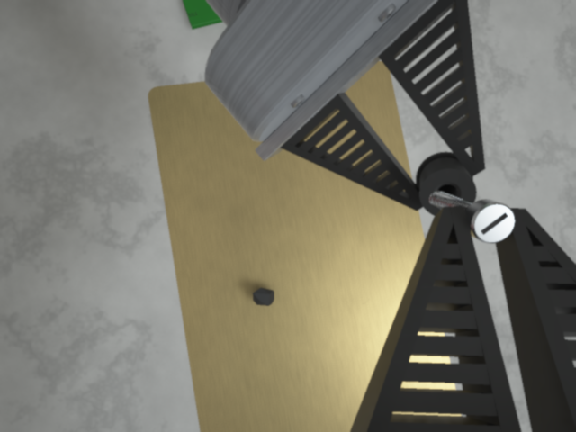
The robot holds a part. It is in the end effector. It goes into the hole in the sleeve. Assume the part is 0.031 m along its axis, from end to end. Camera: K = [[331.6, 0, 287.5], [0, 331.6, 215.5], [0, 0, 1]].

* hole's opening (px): (447, 194)
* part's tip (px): (436, 198)
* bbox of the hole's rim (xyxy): [436, 185, 457, 203]
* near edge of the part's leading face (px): (435, 191)
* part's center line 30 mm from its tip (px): (491, 222)
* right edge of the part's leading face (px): (444, 196)
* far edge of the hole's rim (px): (448, 203)
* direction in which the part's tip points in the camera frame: [0.03, -0.23, 0.97]
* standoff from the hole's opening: 6.9 mm
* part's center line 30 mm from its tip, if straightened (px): (441, 235)
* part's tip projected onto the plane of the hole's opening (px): (435, 192)
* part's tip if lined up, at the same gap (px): (448, 200)
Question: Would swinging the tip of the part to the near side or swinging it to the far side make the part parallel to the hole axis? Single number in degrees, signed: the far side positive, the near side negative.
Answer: -2
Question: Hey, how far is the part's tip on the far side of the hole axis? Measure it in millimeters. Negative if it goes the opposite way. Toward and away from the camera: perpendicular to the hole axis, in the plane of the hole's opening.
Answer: -1.2
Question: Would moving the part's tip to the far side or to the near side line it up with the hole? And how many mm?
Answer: far side, 1.2 mm
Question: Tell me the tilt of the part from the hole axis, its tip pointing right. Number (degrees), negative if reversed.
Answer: -21
